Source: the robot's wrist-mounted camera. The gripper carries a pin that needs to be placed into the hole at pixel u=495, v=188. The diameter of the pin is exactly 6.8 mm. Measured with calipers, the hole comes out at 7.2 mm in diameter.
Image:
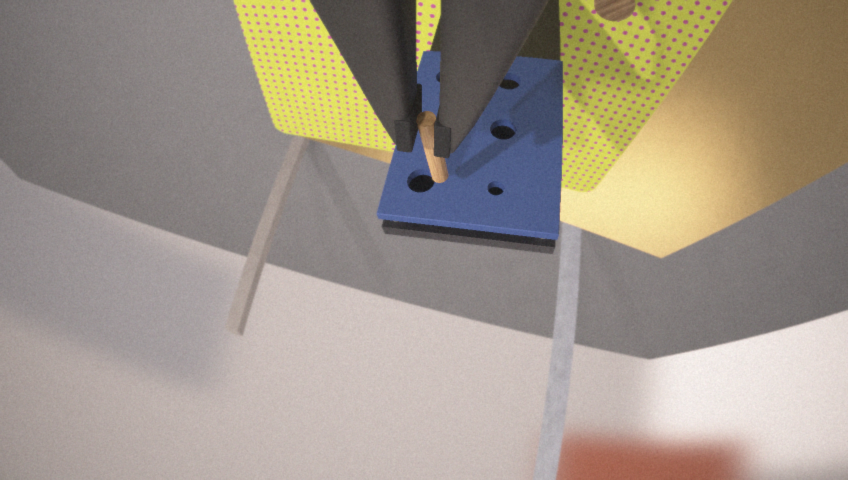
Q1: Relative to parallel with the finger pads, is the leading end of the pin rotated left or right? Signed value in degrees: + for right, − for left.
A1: +8
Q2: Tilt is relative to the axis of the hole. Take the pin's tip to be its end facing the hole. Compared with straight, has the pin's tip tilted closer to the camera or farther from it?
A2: Farther from the camera.
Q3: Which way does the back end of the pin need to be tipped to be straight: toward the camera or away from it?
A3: The back end needs to be tipped away from the camera.
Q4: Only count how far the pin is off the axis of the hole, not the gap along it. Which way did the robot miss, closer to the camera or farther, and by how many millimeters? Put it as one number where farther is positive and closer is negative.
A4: +2.2 mm
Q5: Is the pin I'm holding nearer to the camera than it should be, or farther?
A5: It's farther than it should be.
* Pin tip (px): [440, 175]
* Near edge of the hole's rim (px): [496, 195]
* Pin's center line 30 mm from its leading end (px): [429, 131]
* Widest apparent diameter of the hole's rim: 17 px
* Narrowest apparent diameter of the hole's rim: 14 px
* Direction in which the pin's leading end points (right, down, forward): [0.15, 0.38, 0.91]
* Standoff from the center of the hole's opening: 9.0 mm
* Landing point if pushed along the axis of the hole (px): [442, 187]
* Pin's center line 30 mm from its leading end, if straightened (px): [431, 128]
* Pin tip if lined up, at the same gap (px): [496, 176]
